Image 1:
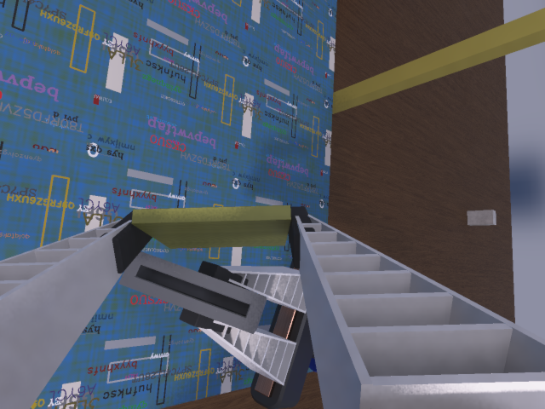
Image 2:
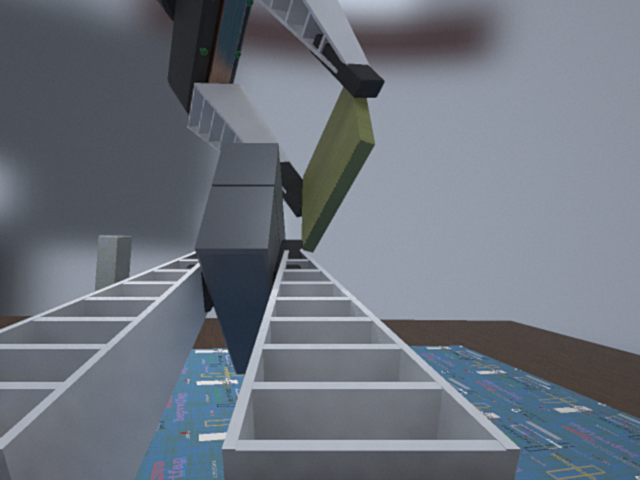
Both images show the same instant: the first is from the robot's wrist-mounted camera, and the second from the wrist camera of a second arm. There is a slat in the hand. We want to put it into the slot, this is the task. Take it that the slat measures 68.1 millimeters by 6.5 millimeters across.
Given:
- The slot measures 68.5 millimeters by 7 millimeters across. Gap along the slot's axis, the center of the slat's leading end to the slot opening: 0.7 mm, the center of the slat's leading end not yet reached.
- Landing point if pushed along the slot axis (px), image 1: [227, 242]
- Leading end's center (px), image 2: [333, 204]
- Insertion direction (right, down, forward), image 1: [0.01, 0.29, 0.96]
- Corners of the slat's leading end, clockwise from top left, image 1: [171, 238], [284, 235], [285, 245], [170, 248]

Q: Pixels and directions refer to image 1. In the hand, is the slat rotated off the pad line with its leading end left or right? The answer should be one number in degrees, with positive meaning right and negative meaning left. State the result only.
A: 0

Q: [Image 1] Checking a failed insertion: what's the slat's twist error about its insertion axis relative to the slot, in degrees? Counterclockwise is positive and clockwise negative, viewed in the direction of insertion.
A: 21°

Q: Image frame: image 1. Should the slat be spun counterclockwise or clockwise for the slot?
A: Clockwise
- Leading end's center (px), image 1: [227, 241]

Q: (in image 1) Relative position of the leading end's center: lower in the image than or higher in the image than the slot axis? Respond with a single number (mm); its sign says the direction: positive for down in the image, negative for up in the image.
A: -28

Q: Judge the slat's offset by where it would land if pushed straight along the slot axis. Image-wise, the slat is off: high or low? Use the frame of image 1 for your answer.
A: High
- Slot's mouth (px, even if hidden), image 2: [261, 220]
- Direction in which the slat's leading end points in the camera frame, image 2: [0.00, 0.74, -0.68]
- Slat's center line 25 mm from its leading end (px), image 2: [331, 169]
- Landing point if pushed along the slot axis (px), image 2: [333, 205]
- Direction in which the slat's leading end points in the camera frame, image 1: [0.01, 0.29, 0.96]
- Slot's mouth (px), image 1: [191, 290]
